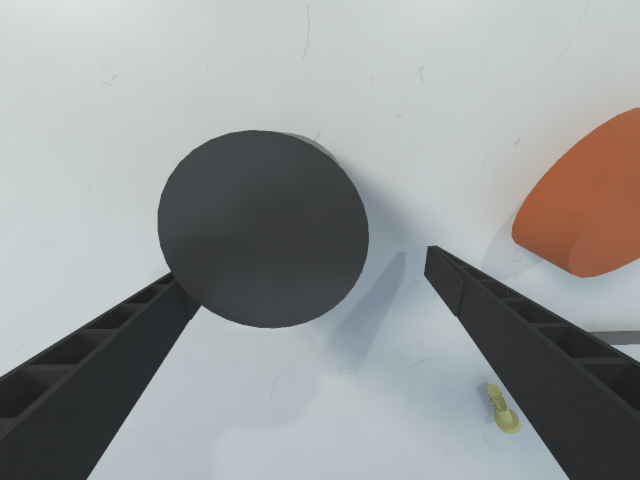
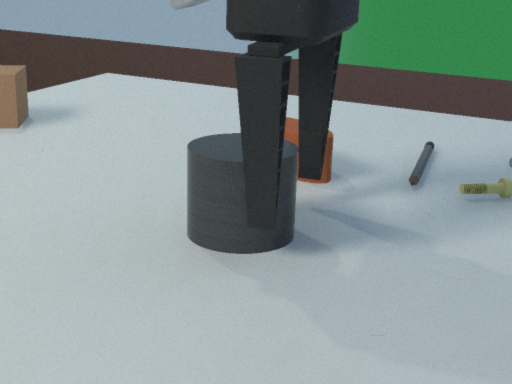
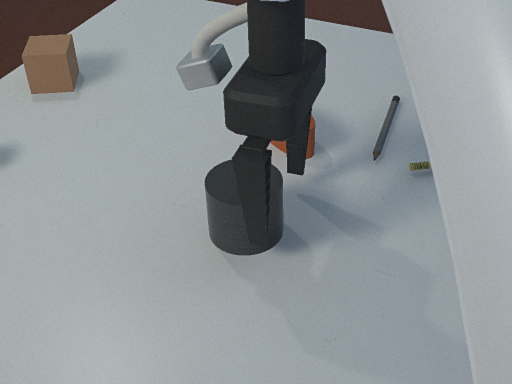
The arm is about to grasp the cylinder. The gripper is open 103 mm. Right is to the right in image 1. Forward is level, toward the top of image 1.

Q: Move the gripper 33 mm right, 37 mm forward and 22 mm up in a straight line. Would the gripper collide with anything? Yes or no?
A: Yes
